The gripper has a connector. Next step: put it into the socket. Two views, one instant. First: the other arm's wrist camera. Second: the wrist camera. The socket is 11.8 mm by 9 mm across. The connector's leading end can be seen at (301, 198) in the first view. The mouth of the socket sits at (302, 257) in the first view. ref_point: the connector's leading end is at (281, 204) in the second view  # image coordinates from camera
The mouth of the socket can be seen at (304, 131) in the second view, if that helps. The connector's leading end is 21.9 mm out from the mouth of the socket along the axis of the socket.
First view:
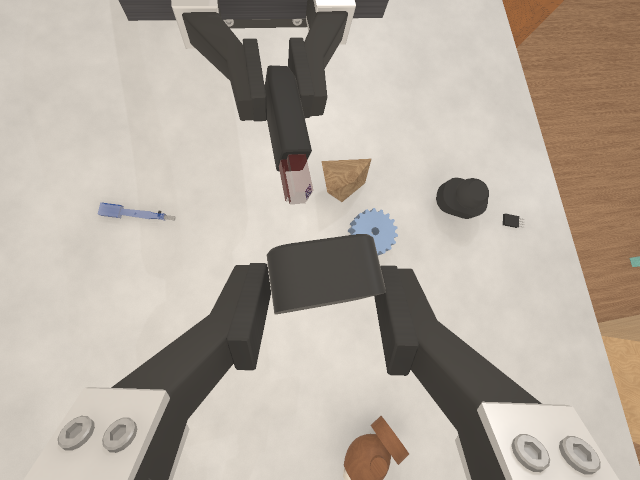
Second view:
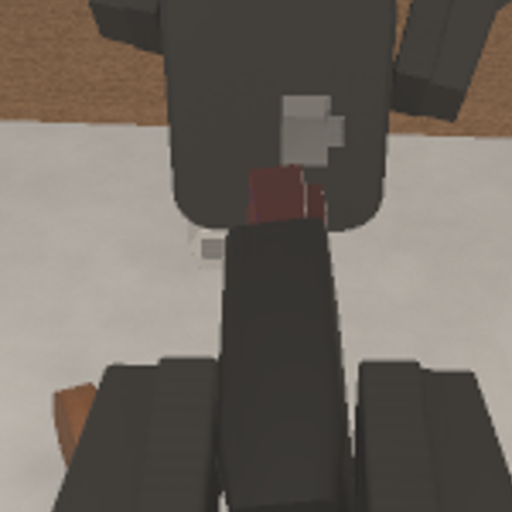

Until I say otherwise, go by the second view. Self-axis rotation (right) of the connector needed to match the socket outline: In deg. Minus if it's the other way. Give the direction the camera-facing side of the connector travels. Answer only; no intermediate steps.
8

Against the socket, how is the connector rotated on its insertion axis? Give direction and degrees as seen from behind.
Anticlockwise 8°

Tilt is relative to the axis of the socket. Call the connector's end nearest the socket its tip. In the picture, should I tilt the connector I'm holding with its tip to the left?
No

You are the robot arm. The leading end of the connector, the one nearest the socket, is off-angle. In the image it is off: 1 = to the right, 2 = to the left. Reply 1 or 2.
2

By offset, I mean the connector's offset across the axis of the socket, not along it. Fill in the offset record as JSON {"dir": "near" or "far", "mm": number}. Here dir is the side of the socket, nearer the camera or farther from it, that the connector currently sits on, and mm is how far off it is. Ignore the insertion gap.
{"dir": "near", "mm": 1.8}

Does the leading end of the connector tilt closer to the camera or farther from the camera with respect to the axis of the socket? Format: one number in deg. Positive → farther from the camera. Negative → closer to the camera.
1

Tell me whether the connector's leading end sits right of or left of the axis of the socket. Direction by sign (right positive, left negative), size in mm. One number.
-3.1

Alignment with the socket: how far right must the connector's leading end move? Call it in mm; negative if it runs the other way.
3.1

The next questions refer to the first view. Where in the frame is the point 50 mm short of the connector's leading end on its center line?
(278, 85)

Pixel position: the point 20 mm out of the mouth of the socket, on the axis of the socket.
(293, 205)

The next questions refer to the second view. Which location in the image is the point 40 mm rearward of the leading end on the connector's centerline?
(287, 431)

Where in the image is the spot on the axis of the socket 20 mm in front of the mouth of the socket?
(305, 207)

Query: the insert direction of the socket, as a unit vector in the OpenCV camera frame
[0.04, -0.60, 0.80]

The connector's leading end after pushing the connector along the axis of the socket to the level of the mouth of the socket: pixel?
(283, 120)

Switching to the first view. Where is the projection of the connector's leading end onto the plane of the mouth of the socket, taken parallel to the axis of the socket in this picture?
(311, 255)
